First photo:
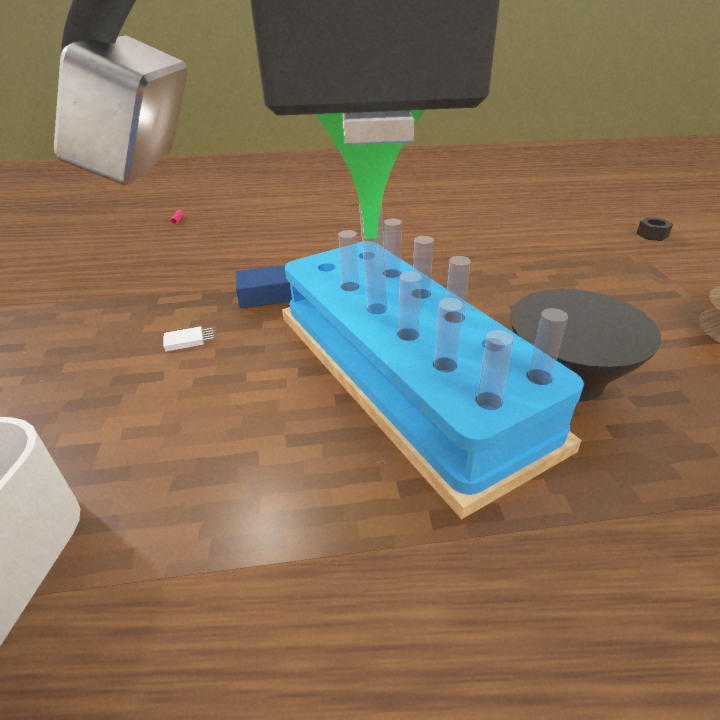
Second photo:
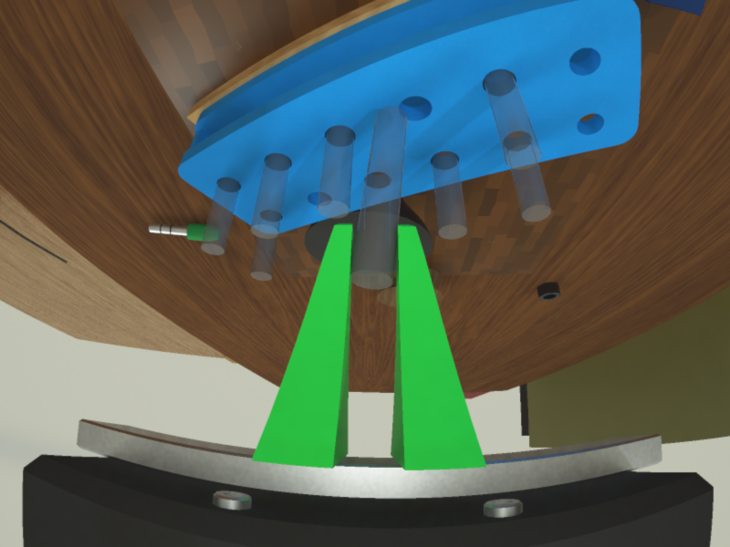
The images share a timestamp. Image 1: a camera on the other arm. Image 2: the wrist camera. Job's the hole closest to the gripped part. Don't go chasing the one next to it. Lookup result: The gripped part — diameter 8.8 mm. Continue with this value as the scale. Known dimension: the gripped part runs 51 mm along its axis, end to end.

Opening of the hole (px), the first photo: [377, 308]
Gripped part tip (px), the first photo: [377, 308]
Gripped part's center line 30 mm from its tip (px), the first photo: [373, 250]
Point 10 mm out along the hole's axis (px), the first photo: [376, 290]
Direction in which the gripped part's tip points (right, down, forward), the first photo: [0.08, 0.73, 0.68]
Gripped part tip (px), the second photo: [391, 116]
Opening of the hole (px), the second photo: [415, 108]
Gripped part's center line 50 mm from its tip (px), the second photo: [371, 274]
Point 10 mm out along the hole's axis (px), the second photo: [417, 132]
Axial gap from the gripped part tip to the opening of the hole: 4 mm
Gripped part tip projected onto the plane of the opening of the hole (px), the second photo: [391, 107]
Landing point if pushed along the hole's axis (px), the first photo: [377, 316]
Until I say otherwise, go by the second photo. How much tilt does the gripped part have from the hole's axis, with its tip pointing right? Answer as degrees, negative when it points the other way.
5
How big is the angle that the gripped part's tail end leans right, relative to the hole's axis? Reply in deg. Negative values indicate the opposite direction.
-5
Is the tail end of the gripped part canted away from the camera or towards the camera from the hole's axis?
Towards
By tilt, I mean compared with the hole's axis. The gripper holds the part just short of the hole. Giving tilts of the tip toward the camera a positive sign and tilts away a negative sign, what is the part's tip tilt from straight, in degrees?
-4°
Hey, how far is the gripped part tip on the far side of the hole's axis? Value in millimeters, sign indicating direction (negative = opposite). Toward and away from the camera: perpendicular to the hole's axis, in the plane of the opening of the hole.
-1
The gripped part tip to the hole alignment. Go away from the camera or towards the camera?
Away
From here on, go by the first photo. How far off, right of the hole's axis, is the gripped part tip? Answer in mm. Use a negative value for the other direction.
0
